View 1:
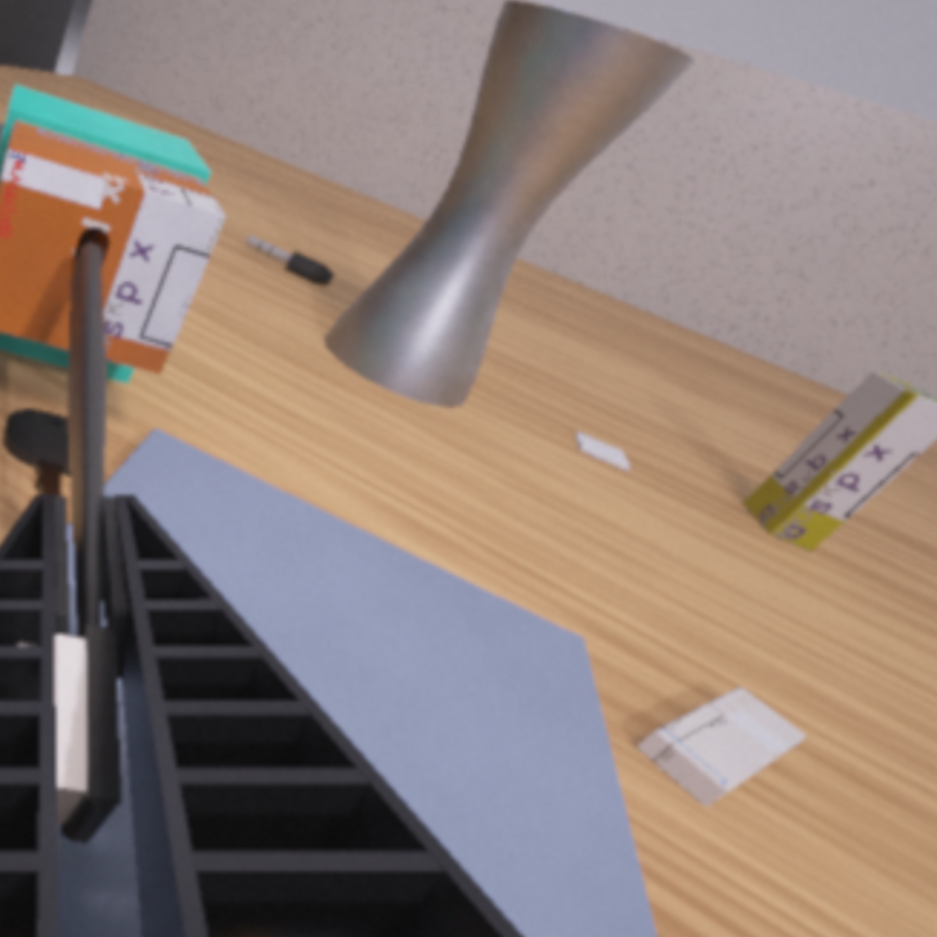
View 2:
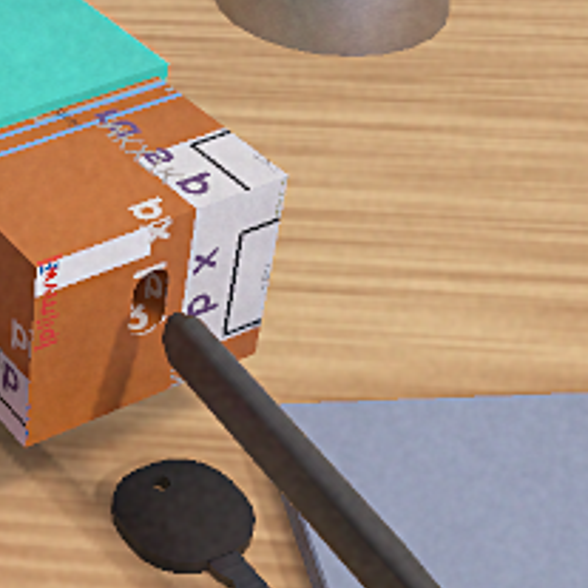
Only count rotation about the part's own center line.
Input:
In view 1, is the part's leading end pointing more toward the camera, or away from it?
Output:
Away
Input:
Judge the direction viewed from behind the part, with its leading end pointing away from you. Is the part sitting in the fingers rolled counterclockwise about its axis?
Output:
No
